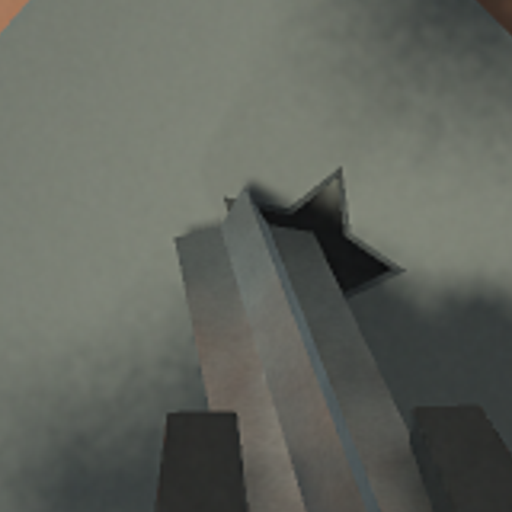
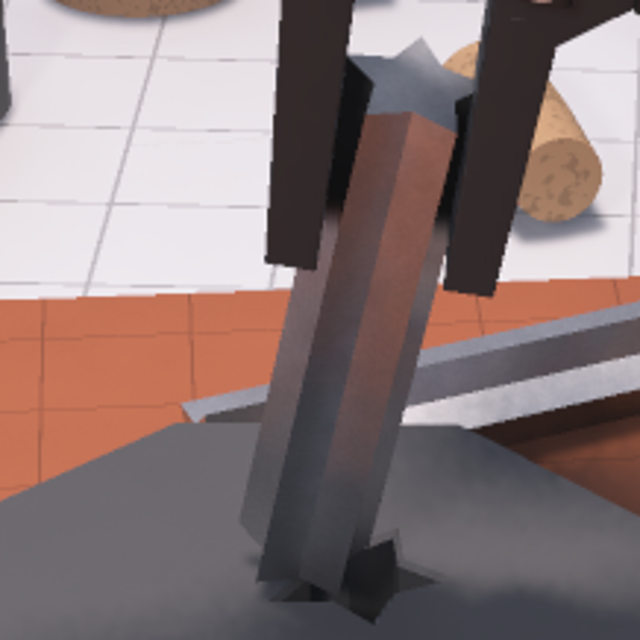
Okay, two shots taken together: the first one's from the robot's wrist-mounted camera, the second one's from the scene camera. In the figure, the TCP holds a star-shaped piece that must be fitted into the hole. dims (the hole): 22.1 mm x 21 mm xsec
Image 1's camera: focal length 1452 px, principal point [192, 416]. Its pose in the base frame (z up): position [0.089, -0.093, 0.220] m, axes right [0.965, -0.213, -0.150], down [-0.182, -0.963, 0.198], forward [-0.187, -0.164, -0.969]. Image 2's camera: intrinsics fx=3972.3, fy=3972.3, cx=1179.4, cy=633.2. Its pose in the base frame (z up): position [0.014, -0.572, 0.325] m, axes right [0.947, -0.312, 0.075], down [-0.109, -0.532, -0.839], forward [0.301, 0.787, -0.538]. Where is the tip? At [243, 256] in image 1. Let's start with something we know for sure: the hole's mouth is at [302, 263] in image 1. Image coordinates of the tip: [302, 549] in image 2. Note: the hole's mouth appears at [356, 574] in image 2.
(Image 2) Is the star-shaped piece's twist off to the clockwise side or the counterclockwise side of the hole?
counterclockwise
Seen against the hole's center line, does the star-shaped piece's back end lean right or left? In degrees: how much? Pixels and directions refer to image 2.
11.3° right
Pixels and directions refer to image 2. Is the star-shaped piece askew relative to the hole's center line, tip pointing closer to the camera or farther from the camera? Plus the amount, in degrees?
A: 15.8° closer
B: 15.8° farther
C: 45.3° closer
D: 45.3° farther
B
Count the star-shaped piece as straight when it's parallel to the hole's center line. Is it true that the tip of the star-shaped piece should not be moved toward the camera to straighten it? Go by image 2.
No
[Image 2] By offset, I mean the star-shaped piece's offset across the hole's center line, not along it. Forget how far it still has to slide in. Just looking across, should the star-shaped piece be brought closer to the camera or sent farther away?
closer
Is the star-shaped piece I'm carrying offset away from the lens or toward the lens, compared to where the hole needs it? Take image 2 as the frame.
It's offset away from the lens.
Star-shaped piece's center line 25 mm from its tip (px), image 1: [268, 331]
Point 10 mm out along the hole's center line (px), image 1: [295, 271]
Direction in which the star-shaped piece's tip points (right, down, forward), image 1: [-0.08, -0.43, 0.90]
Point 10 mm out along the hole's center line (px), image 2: [353, 511]
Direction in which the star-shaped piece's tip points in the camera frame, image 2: [-0.32, 0.66, 0.68]
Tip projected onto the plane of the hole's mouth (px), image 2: [303, 569]
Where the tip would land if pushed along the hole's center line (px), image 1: [246, 254]
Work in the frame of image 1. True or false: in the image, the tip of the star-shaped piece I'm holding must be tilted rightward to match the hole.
True
